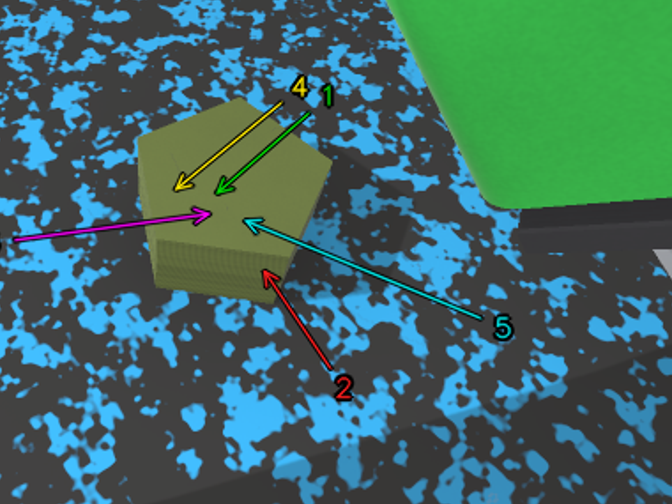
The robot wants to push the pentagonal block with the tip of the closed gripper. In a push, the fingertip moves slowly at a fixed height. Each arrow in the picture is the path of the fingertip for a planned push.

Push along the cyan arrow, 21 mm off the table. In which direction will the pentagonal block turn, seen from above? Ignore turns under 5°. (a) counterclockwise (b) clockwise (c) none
b
